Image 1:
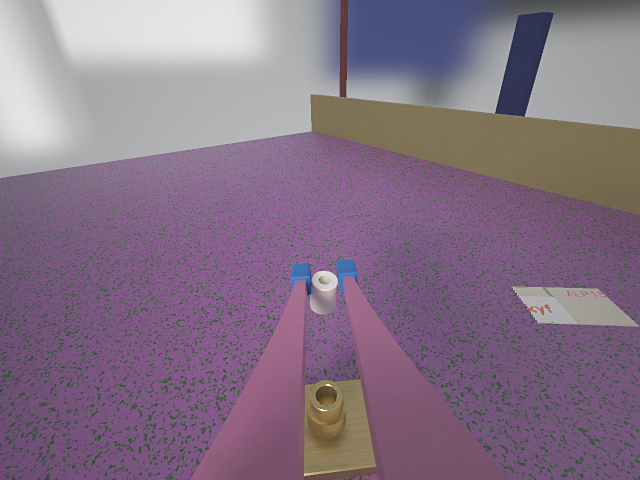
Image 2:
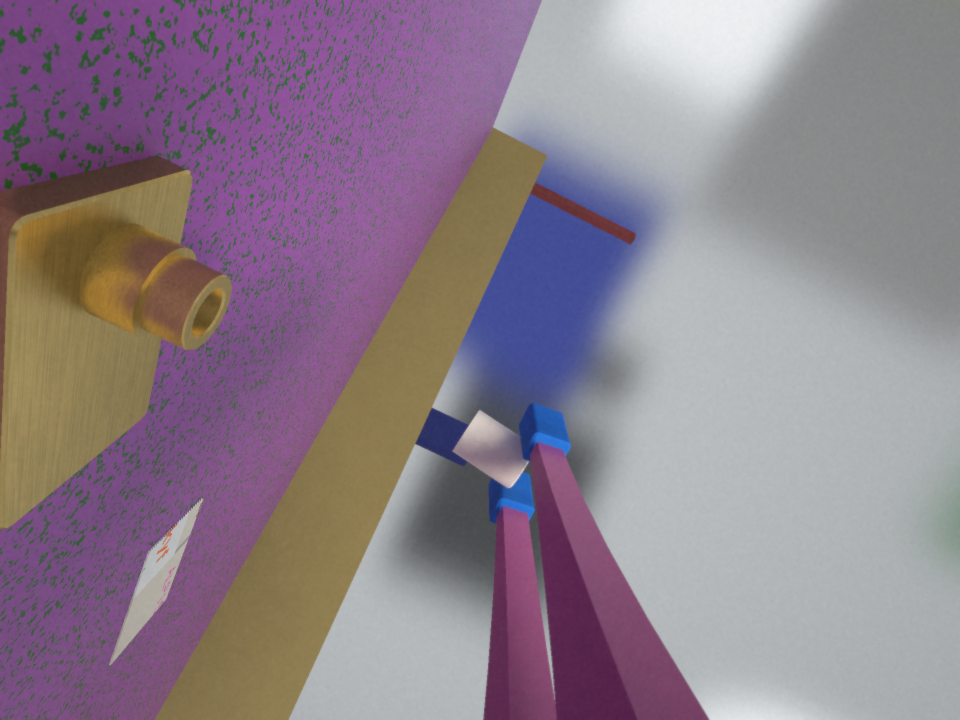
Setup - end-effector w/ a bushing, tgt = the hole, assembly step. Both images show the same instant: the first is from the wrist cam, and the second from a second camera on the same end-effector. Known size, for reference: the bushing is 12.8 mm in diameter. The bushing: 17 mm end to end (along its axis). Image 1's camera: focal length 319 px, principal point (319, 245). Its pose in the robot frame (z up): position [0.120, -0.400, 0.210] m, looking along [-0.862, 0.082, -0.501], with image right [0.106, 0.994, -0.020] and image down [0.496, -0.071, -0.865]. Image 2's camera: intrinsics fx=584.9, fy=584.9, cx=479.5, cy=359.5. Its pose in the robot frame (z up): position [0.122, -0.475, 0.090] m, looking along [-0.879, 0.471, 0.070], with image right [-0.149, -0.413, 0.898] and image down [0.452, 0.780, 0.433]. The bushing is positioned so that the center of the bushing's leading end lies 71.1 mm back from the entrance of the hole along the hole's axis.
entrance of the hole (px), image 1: (326, 394)
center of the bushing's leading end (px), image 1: (322, 304)
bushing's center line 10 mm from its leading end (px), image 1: (323, 290)
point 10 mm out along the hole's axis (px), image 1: (326, 383)
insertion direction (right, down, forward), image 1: [0.02, 0.87, 0.50]
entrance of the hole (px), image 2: (209, 313)
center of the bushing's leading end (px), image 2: (466, 430)
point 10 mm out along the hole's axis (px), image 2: (246, 330)
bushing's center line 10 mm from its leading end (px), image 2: (498, 451)
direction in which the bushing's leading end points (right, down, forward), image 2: [-0.84, -0.55, 0.06]
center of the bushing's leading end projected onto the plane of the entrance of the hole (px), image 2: (210, 309)
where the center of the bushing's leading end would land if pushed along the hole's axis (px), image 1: (324, 394)

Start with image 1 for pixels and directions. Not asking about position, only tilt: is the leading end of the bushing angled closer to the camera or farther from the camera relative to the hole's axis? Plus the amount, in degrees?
10° farther

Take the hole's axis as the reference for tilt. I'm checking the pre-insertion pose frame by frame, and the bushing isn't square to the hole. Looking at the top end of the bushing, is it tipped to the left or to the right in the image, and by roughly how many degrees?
To the right, about 4°

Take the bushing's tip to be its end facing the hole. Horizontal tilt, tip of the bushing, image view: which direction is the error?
Left

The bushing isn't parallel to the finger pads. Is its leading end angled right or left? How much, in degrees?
7° left

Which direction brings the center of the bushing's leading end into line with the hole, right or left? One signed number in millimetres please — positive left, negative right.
-1.1

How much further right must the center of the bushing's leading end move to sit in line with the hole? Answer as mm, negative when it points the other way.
1.1

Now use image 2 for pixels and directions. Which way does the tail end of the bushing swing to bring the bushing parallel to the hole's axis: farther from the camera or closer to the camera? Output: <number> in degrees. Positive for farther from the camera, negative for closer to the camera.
6

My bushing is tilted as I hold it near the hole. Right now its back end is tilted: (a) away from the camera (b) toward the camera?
b
